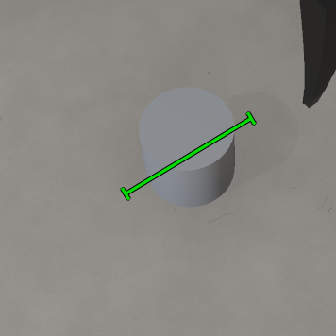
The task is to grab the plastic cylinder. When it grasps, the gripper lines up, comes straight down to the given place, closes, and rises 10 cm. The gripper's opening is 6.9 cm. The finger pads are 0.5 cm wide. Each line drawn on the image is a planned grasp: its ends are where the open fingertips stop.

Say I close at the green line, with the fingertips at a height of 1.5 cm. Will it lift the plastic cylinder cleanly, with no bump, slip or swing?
Yes
